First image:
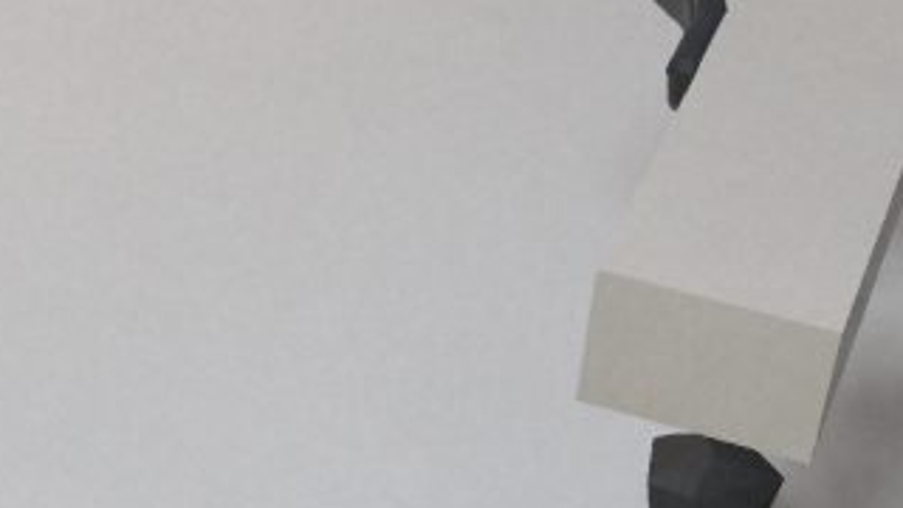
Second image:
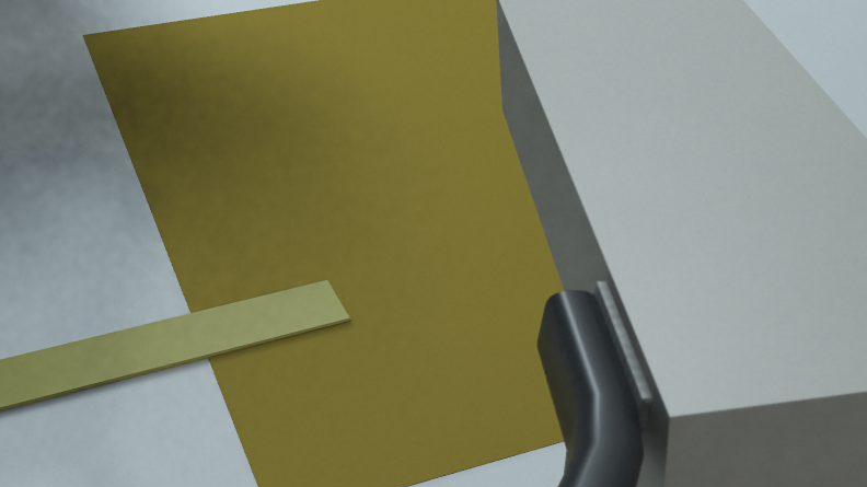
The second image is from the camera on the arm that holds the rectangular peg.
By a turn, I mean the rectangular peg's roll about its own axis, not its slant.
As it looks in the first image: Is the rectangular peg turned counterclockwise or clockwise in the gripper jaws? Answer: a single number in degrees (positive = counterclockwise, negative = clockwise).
-11.0

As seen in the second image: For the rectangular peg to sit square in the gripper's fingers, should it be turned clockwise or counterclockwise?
clockwise

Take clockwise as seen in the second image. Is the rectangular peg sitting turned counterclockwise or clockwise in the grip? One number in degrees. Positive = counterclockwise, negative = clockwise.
11.0
